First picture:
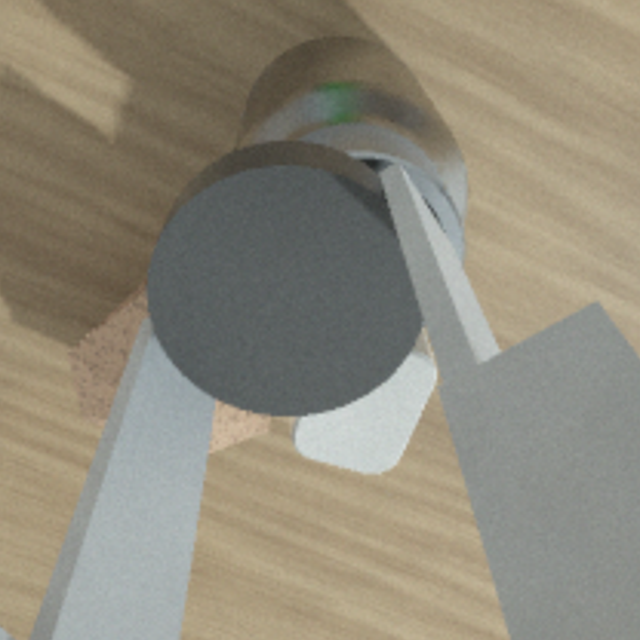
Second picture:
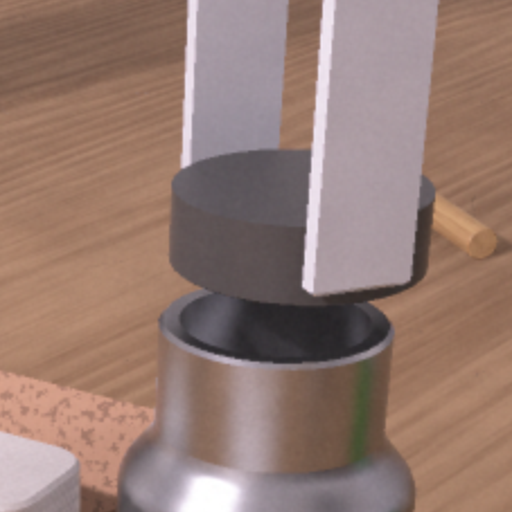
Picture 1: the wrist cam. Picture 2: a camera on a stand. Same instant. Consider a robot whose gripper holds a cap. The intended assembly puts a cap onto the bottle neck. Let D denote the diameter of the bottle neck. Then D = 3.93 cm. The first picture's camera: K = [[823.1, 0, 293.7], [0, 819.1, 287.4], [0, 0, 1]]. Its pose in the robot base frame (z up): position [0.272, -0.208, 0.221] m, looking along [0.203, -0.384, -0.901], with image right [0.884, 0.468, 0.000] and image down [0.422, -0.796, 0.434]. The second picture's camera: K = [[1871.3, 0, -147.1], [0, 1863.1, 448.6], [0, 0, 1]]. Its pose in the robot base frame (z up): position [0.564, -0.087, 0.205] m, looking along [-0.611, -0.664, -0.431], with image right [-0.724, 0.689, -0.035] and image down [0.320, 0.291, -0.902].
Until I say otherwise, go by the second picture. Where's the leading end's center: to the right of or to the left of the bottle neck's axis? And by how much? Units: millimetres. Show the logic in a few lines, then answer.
Leading end at [296, 261], bottle neck at [275, 320]
Gap along the axis ≈ 6.5 mm
Pushed straight on, it lands at [293, 296]
Its miss has a component of 16.9 px right
Scale that way ≈ 5.93 px/mm
Offset = 16.9 / 5.93 = 2.8 mm
Answer: 2.8 mm right
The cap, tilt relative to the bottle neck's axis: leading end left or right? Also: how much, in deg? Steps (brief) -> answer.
Leading end at [296, 261]
10 mm back along its center line: [300, 206]
If it were straight, that would be at [300, 206]
The difference has a component of 0.0 px left
At about 5.98 px/mm, that's 0.0 / 5.98 = 0.0 mm
Its rear end leans asin(0.0 / 10) = 0° that way
Answer: 0°
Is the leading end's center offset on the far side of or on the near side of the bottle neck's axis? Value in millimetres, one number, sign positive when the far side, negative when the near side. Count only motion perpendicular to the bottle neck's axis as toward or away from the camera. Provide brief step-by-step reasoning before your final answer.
The second picture: leading end at [296, 261], bottle neck at [275, 320]
The first picture: leading end at [287, 264], bottle neck at [357, 258]
Let g be the gap along the axis, d the offset away from the second picture's camera, and s the offset to the right in the second picture
s ≈ 2.9 mm
In the second picture it looks 10.5 mm out along the axis: 0.93 g + 0.37 d = 10.5
In the first picture it looks -11.8 mm across the axis (right is positive): -1.0 d + 0.09 s = -11.8
Solving: g = 6.5 mm, d = 12.1 mm
Answer: 12.1
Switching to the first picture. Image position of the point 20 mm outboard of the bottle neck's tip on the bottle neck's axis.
[365, 309]
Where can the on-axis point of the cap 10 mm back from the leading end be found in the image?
[287, 290]
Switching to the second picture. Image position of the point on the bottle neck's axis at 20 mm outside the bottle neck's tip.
[282, 208]
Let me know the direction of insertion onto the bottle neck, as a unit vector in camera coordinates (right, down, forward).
[0.04, 0.90, 0.43]
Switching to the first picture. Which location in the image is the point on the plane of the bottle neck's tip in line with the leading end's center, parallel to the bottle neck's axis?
[288, 250]
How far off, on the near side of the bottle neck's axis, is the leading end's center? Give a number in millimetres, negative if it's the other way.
2.8
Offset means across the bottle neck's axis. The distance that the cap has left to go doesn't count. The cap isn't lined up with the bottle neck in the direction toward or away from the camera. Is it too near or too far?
Too near
